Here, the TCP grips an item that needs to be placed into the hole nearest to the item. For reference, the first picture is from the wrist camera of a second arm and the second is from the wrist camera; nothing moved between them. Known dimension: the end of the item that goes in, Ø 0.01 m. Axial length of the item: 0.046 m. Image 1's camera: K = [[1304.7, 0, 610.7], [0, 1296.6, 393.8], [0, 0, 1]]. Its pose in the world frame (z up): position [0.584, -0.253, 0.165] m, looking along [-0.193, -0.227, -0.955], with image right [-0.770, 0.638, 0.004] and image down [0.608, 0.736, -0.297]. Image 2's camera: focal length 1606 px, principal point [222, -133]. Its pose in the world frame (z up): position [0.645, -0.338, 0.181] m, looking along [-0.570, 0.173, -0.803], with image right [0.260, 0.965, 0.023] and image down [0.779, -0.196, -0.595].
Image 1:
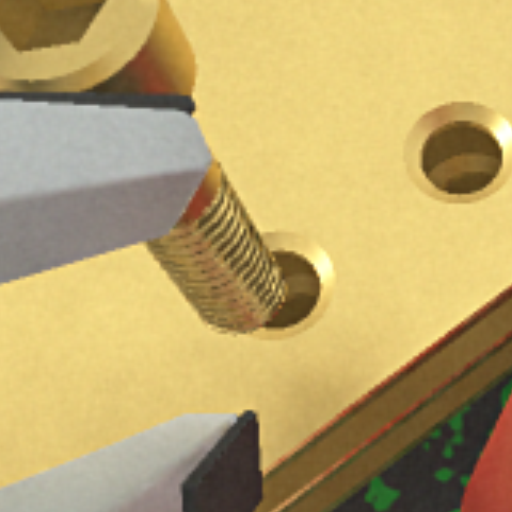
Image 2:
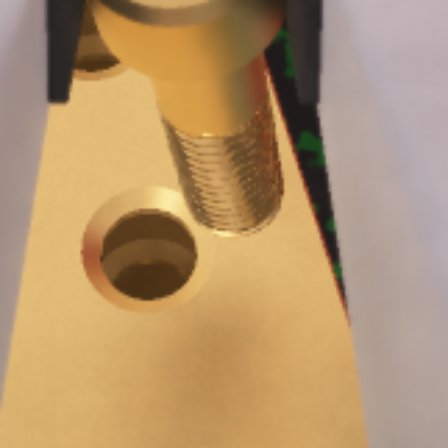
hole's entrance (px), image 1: [275, 285]
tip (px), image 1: [241, 295]
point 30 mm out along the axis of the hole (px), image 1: [202, 171]
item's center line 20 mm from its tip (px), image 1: [173, 193]
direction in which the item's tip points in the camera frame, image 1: [0.05, 0.40, 0.92]
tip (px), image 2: [234, 191]
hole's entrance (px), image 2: [148, 248]
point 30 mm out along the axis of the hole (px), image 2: [143, 116]
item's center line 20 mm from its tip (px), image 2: [212, 93]
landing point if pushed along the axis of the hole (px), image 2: [229, 268]
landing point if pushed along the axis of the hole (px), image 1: [283, 353]
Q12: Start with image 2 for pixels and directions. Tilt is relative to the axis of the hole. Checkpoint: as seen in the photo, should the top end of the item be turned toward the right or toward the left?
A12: right
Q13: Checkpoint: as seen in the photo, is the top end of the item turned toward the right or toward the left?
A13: left
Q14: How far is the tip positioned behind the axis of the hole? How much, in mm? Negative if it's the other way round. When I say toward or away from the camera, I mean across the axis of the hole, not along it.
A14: -2
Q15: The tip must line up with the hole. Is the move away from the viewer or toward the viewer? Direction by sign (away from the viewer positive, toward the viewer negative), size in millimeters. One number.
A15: 2
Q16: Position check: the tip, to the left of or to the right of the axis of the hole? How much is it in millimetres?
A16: 9 mm right
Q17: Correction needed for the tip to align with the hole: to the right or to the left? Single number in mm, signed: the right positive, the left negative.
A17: -9
